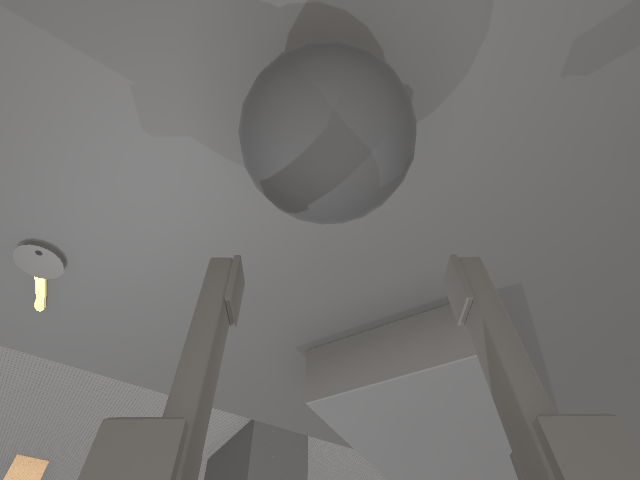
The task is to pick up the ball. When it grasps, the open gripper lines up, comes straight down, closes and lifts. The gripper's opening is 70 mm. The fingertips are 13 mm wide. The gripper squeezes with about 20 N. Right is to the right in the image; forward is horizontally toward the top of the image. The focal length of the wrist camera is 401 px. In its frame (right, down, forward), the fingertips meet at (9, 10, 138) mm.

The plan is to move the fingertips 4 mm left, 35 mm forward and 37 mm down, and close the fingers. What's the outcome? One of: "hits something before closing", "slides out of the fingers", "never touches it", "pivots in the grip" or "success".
success

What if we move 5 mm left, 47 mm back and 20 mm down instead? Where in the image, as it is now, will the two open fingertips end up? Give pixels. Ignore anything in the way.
(250, 313) and (403, 312)

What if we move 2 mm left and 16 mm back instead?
(241, 299) and (431, 298)

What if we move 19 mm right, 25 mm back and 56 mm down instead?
(302, 227) and (444, 227)

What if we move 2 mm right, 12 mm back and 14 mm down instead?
(257, 265) and (436, 264)
